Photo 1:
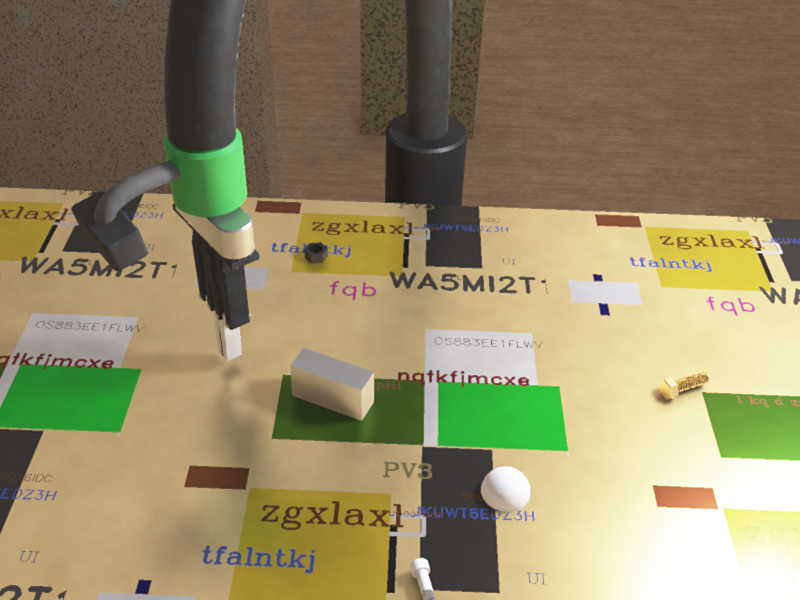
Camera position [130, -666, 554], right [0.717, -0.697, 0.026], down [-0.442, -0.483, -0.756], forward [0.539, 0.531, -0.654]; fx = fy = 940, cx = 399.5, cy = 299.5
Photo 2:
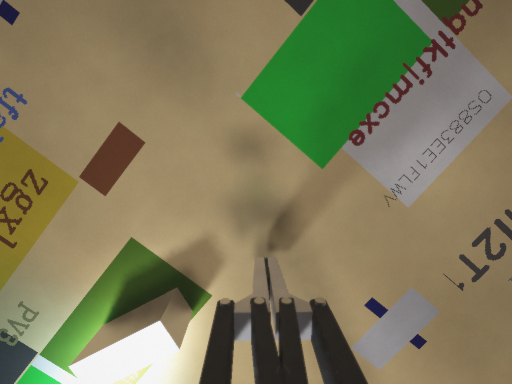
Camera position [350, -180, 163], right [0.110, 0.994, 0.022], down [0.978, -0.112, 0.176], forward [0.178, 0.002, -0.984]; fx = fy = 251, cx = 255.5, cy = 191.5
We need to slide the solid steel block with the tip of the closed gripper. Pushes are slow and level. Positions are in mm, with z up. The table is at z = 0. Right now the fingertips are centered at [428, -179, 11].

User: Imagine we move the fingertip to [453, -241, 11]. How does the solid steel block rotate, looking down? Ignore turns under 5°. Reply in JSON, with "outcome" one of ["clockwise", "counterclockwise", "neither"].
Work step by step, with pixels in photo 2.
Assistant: The push goes from [265, 267] to [177, 312].
In photo 2, it goes mostly left.
The center of mass is at [137, 336]. Projected to the push's height, it's at [141, 330].
The push's line passes through the center of mass.
Pushing left, through the center of mass, slides it with almost no turn.
Answer: {"outcome": "neither"}

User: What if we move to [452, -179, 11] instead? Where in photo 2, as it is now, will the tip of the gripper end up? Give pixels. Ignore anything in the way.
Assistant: [269, 301]

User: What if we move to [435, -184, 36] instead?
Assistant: [260, 301]

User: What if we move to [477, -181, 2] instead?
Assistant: [269, 325]
